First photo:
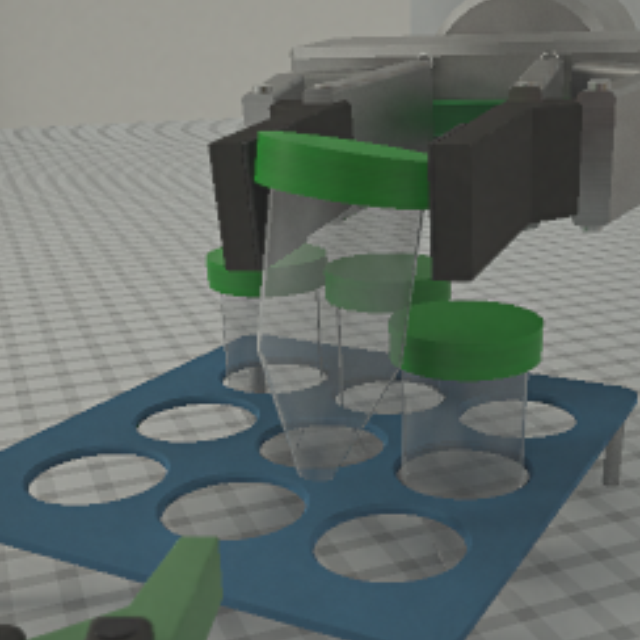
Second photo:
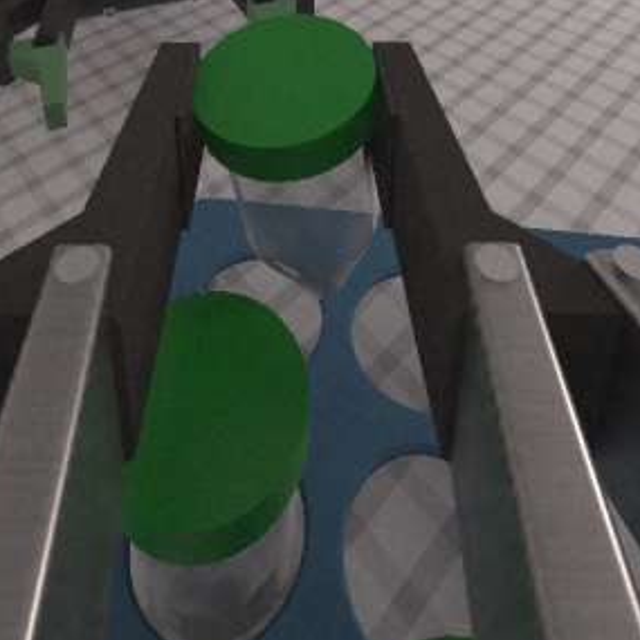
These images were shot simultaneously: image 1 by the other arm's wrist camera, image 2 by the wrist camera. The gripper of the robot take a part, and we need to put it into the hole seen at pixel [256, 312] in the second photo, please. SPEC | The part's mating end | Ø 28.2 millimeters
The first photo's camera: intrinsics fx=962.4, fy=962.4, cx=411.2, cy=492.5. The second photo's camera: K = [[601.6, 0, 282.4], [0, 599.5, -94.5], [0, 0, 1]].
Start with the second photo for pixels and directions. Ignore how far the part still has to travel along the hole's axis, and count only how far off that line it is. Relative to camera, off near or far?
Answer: Near
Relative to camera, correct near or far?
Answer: Far
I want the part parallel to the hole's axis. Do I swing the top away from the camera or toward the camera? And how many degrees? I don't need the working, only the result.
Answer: Away, 6°
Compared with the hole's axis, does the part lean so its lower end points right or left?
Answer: Right
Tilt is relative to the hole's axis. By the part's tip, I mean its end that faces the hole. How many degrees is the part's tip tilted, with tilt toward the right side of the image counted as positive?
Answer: 7°
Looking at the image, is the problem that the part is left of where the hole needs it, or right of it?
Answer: It's right of it.
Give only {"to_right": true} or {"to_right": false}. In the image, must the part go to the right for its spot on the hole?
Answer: {"to_right": false}
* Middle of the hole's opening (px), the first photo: (390,539)
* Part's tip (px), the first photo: (315,474)
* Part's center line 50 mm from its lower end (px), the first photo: (345,224)
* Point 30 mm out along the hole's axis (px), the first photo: (387,400)
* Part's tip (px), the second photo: (325,283)
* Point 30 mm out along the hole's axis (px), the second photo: (250,217)
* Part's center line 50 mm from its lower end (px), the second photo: (293,126)
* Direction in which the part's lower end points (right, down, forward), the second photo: [0.15, 0.88, 0.44]
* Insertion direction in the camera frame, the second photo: [0.03, 0.94, 0.35]
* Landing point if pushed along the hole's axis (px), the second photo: (325,318)
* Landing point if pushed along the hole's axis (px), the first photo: (318,524)
